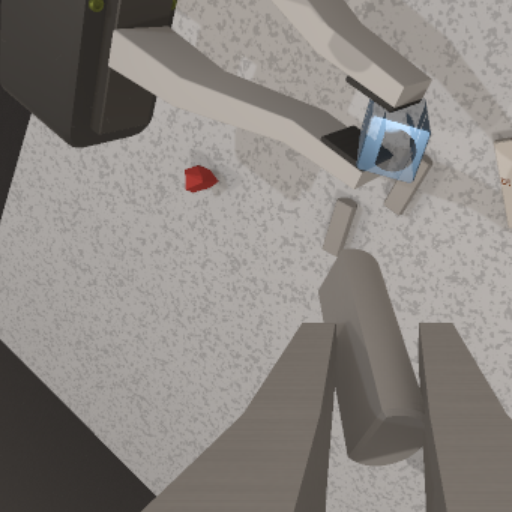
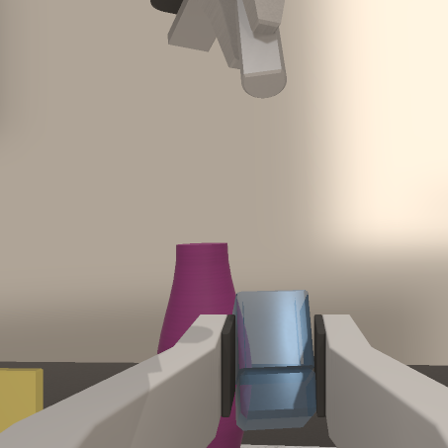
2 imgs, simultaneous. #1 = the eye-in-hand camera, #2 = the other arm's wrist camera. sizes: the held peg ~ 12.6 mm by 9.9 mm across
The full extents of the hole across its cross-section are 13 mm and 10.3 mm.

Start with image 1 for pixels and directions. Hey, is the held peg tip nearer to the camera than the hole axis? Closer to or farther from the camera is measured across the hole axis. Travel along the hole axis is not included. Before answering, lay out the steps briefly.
Image 1: tip at (346, 273), hole at (393, 150)
Image 2: tip at (264, 83), hole at (269, 301)
Let g be the gap along the axis, d the offset away from image 1's camera, and s the offset to the right in image 1
s ≈ -9.0 mm
In image 1 it looks 22.7 mm out along the axis: 0.41 g + 0.91 d + 0.06 s = 22.7
In image 2 it looks 58.8 mm out along the axis: 0.95 g - 0.11 d - 0.29 s = 58.8
Solving: g = 59.0 mm, d = -1.1 mm
Answer: Yes
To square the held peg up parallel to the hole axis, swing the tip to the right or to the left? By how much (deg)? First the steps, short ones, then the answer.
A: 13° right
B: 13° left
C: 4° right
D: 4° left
Tip at (346, 273)
30 mm back along its center line: (378, 404)
If it were straight, that would be at (331, 399)
The difference has a component of 47.1 px to the right
At about 6.95 px/mm, that's 47.1 / 6.95 = 6.8 mm
Its back end leans asin(6.8 / 30) = 13° that way, so its tip points to the left
Answer: A
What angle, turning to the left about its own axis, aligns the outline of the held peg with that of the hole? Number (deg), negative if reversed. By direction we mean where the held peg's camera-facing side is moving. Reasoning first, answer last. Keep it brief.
Across its tip, its midline runs from (325, 267) to (366, 278)
Matched to the hole, that would run from (324, 271) to (367, 275)
So it's rolled about 11° to the right
Answer: 11
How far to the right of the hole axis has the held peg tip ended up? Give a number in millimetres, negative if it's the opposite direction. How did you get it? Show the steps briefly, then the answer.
Tip at (346, 273), hole at (393, 150)
Gap along the axis ≈ 59.0 mm
Pushed straight in, it lands at (360, 145)
Its miss has a component of 32.5 px to the left
Scale that way ≈ 3.61 px/mm
Offset = 32.5 / 3.61 = 9.0 mm
Answer: -9.0
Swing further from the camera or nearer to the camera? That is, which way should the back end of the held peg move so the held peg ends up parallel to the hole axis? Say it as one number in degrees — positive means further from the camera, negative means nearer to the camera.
-3
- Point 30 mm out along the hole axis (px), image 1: (393, 203)
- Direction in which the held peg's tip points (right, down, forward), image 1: [-0.21, -0.58, 0.79]
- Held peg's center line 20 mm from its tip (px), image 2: (258, 37)
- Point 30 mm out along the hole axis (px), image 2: (262, 192)
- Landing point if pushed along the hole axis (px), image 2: (278, 289)
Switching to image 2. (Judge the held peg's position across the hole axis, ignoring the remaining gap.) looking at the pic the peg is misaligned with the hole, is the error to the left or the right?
to the right
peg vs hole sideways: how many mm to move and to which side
2.4 mm, left
